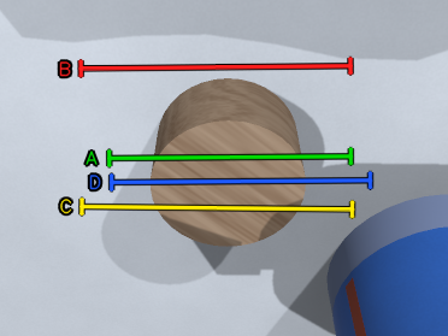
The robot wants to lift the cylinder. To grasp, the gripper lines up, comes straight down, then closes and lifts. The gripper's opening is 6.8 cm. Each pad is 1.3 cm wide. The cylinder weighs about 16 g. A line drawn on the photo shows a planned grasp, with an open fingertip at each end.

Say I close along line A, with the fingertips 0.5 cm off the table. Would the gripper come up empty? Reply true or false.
false
